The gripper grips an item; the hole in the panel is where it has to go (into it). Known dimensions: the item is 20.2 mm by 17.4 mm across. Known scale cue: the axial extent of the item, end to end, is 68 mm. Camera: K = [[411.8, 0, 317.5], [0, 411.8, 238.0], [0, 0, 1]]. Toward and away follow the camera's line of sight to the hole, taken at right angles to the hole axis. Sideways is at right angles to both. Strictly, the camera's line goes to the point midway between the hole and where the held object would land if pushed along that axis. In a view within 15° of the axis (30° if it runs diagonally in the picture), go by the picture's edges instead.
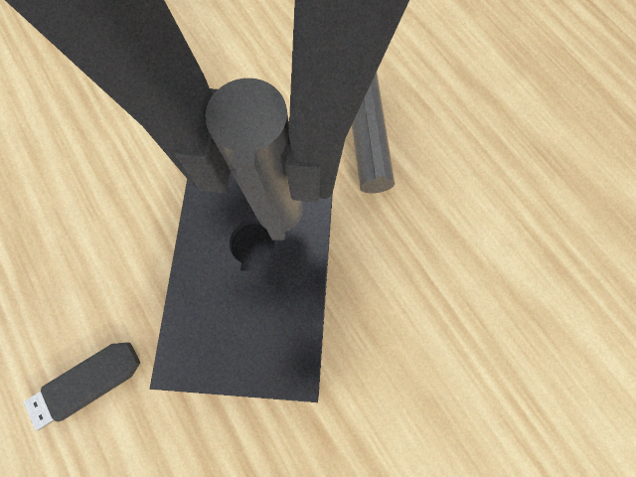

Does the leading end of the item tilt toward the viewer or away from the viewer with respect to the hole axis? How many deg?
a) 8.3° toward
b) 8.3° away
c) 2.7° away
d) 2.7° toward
c
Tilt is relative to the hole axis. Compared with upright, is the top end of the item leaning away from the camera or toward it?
toward
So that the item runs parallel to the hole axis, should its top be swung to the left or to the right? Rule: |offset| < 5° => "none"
none
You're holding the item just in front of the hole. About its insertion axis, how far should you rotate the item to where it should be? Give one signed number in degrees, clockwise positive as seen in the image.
+3.3°
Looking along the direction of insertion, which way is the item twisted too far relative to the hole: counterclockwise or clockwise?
counterclockwise
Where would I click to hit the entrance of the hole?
(252, 242)
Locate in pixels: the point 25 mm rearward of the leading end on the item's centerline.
(271, 185)
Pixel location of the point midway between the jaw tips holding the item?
(263, 165)
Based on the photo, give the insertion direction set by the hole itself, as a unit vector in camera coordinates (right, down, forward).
[0.01, 0.28, 0.96]
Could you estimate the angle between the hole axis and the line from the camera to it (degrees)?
18.7
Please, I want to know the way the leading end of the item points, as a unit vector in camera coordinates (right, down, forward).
[0.01, 0.23, 0.97]
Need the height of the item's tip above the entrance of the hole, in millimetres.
28.5
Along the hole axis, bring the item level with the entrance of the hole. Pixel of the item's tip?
(286, 232)
